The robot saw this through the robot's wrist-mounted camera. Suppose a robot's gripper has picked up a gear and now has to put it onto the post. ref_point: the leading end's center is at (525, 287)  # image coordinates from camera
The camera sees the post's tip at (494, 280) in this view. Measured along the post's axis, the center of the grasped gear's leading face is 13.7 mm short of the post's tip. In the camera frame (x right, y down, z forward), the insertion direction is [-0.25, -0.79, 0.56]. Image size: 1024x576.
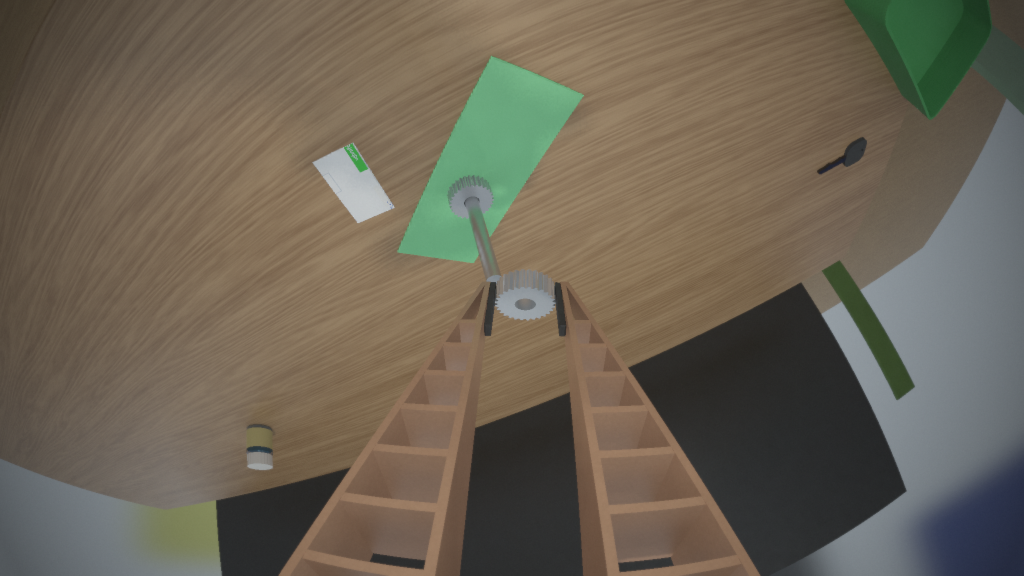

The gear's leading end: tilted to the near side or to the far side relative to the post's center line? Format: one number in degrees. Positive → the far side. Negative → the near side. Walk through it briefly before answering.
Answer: Leading end at (525, 287)
10 mm back along its center line: (525, 310)
If it were straight, that would be at (533, 309)
The difference has a component of 0.8 px to the near side
At about 1.46 px/mm, that's 0.8 / 1.46 = 0.5 mm
Its tail end leans asin(0.5 / 10) = 3° that way, so its leading end points to the far side
Answer: 3
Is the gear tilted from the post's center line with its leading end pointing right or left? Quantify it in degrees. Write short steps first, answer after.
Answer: Leading end at (525, 287)
10 mm back along its center line: (525, 310)
If it were straight, that would be at (533, 309)
The difference has a component of 7.7 px left
At about 2.86 px/mm, that's 7.7 / 2.86 = 2.7 mm
Its tail end leans asin(2.7 / 10) = 16° that way, so its leading end points right
Answer: right, 16°
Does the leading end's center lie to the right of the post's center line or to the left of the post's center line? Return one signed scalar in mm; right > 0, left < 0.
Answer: 10.5
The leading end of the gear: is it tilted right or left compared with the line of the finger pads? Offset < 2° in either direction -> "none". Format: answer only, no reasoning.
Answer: none
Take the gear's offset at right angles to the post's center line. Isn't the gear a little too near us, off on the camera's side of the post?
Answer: Yes
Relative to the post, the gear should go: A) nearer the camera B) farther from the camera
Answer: B
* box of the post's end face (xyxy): [486, 275, 502, 285]
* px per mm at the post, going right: 2.5
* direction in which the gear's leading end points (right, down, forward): [0.02, -0.81, 0.58]
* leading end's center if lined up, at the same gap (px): (502, 308)
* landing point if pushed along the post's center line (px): (515, 258)
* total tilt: 16°
